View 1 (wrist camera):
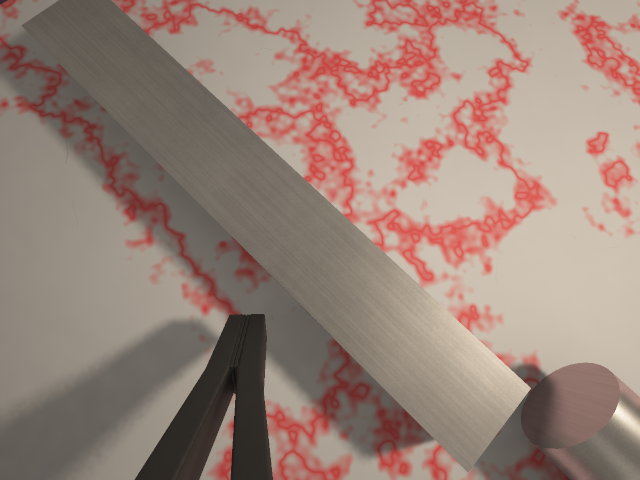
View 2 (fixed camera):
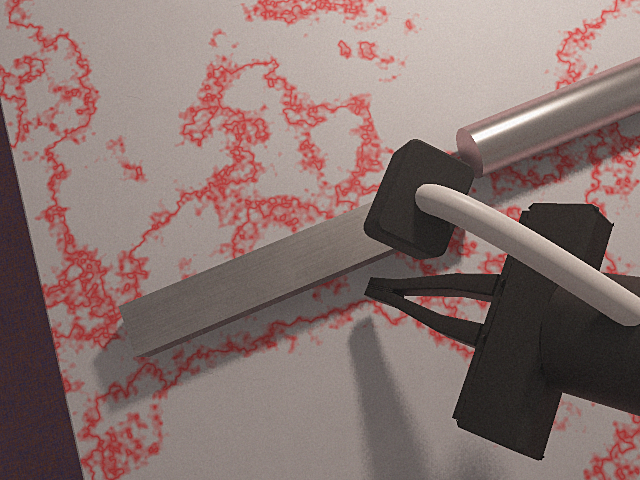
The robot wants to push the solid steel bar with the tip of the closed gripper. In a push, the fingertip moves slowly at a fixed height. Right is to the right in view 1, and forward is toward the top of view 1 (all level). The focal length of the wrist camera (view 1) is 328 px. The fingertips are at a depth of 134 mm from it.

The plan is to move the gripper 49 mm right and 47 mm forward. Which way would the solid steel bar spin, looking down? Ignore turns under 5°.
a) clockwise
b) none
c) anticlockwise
c
